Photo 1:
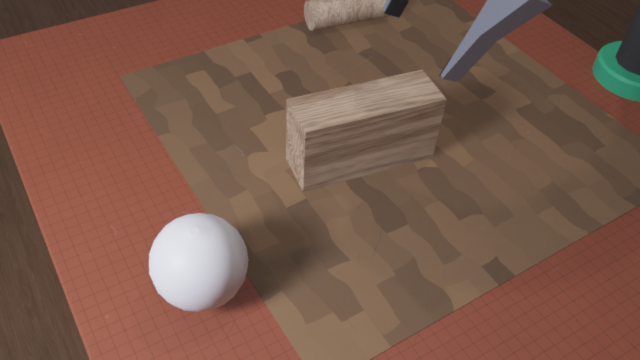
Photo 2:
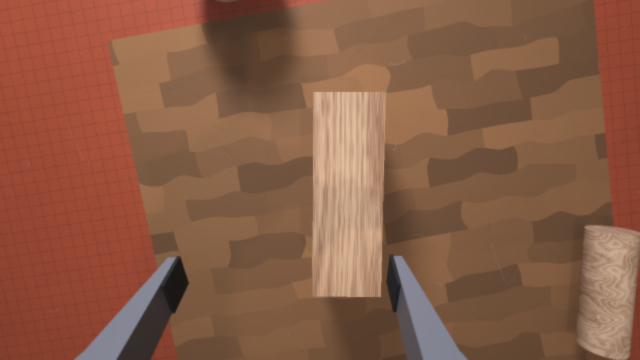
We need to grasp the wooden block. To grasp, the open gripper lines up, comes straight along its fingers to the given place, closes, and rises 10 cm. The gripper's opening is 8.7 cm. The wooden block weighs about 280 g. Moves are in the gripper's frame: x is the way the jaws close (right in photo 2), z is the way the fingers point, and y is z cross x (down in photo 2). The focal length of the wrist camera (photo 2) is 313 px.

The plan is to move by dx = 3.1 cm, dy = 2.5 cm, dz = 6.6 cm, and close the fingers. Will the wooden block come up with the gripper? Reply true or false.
false

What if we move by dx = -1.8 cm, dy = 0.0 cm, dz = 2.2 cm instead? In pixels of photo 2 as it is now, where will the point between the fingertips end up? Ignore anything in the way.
(253, 235)

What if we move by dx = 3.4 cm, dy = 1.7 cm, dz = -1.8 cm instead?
(369, 332)

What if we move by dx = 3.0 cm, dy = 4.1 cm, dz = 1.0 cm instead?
(351, 310)

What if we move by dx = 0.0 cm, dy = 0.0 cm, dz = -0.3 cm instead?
(285, 273)
